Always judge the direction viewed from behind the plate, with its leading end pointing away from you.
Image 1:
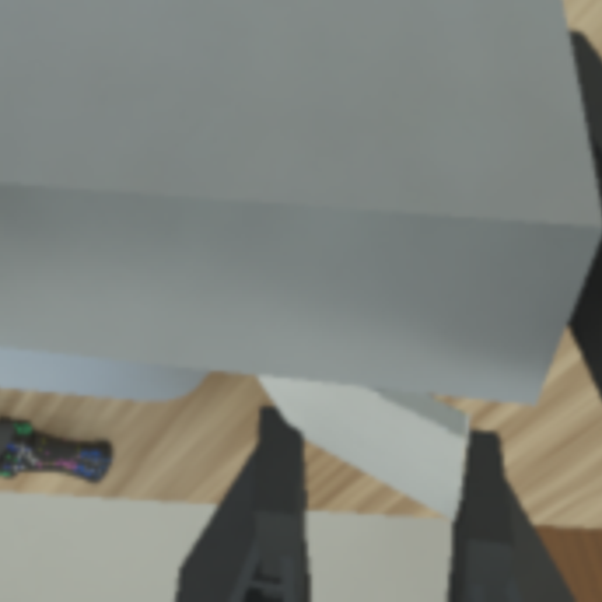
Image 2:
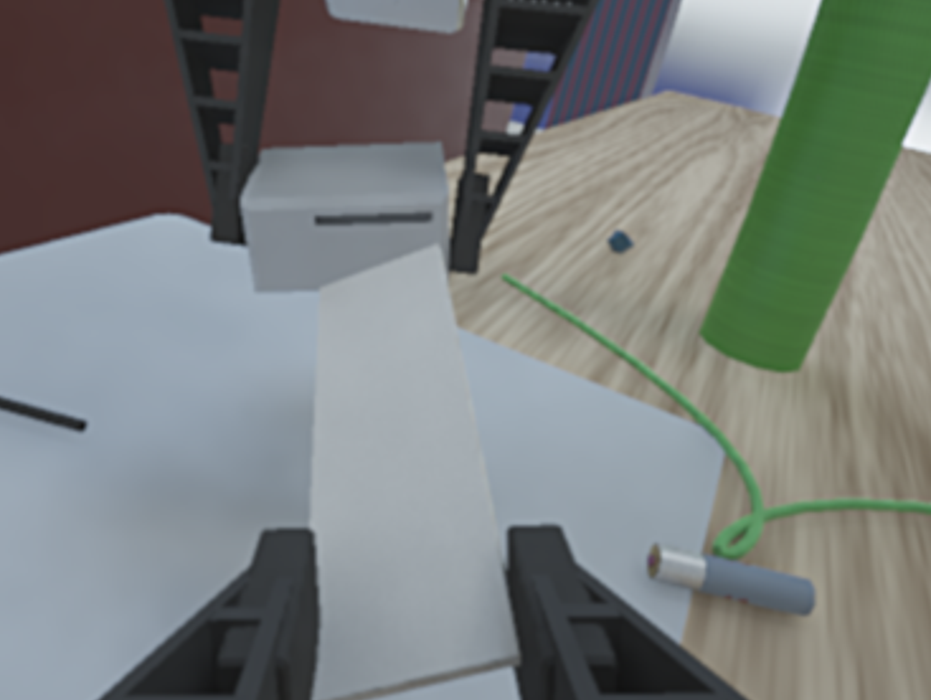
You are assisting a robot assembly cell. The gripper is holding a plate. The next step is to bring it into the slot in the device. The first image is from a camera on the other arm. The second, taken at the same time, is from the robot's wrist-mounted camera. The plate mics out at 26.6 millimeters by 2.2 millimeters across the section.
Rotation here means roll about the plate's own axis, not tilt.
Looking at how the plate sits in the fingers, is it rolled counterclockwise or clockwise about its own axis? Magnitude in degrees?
counterclockwise, 20°
